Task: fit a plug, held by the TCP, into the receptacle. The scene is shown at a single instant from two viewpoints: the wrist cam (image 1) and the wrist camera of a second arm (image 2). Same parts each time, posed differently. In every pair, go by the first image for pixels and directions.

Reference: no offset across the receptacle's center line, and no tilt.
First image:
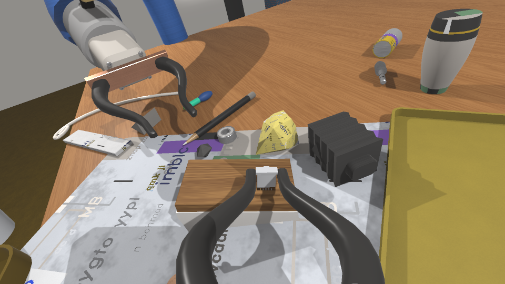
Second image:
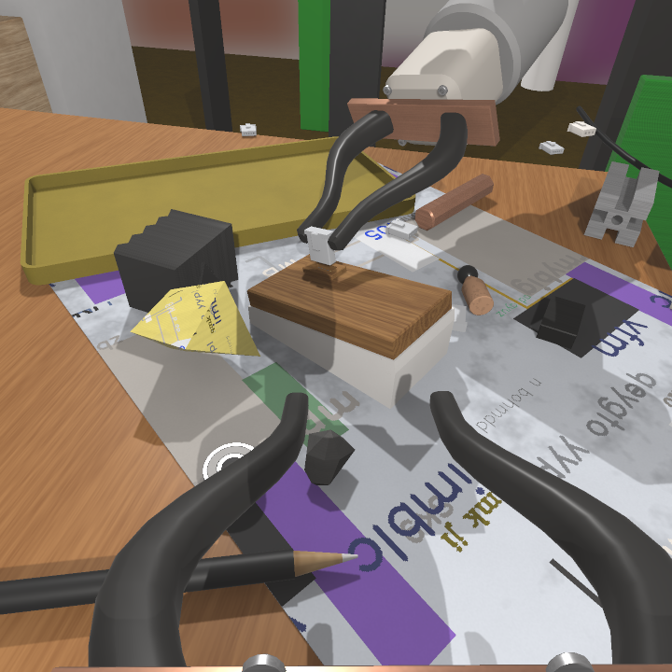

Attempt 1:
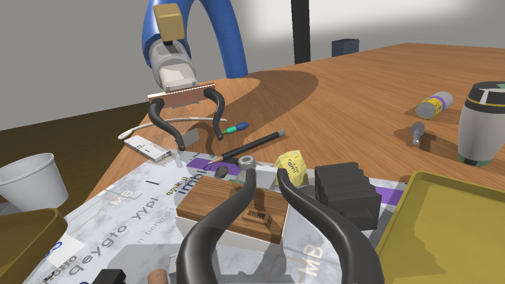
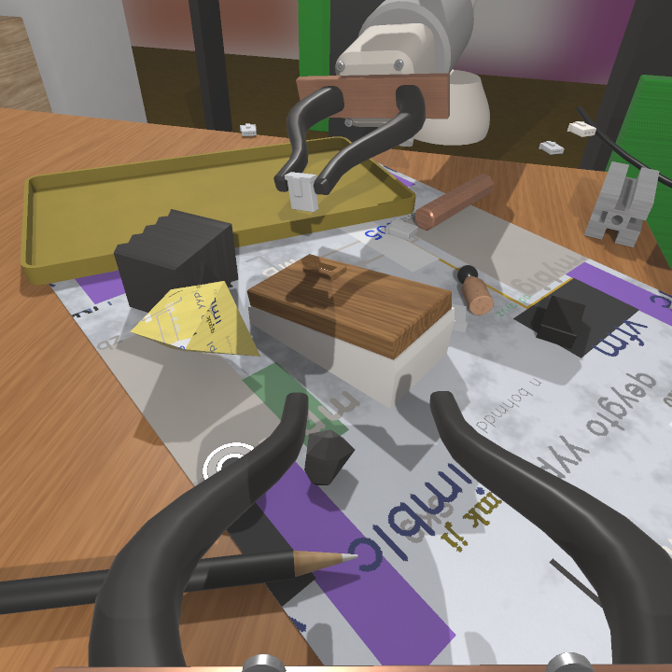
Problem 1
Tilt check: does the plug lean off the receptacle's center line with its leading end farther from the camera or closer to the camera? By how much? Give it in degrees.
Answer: 0°

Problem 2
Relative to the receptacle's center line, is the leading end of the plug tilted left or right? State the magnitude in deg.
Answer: right, 1°
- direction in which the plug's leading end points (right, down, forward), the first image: [-0.01, 0.86, 0.52]
